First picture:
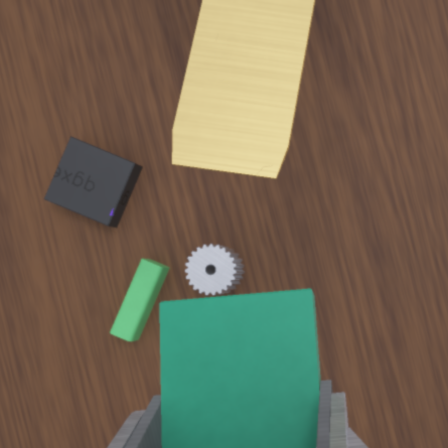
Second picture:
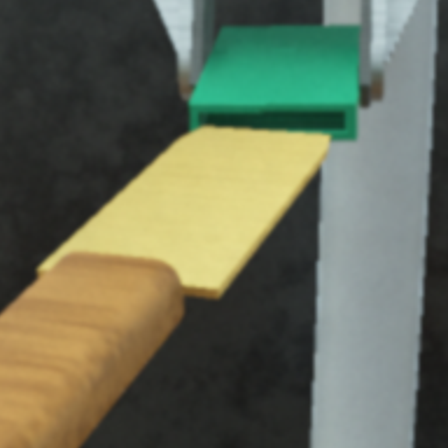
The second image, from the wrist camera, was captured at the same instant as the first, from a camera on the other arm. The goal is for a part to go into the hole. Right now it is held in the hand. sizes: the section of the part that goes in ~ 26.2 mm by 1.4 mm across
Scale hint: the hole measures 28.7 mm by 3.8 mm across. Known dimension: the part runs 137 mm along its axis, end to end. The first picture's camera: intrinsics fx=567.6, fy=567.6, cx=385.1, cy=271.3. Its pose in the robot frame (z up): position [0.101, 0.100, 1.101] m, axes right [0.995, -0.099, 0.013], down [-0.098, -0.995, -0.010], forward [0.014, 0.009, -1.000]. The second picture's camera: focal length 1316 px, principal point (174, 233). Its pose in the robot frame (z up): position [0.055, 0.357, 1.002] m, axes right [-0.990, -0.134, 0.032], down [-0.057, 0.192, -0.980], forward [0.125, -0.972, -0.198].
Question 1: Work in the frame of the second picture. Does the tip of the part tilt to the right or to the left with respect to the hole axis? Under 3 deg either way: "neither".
right
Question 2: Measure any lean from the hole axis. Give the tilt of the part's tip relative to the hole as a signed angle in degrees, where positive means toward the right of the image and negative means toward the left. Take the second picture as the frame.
+12°
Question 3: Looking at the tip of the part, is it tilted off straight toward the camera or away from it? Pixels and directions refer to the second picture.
Toward
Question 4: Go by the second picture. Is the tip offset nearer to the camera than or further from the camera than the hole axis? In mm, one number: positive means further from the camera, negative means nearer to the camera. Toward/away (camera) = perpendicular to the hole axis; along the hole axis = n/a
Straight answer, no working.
-6.9
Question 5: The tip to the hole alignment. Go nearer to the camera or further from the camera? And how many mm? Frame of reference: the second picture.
further, 6.9 mm
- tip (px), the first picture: (224, 171)
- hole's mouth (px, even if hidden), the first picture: (240, 297)
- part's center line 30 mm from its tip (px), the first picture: (248, 54)
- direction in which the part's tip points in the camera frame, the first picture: [-0.12, 0.97, -0.23]
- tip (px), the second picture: (265, 132)
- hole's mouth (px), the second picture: (272, 122)
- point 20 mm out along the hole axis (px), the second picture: (265, 155)
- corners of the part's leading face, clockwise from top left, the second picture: (204, 127), (328, 135), (328, 138), (205, 130)
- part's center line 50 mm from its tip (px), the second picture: (162, 243)
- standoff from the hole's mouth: 27.7 mm
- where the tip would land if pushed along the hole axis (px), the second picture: (276, 88)
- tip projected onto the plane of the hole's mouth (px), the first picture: (229, 292)
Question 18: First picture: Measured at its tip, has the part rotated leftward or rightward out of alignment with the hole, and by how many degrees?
Leftward, 13°
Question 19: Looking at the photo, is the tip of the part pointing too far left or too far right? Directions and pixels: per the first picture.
It's pointing too far left.
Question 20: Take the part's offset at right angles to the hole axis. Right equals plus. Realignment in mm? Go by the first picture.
2.2 mm
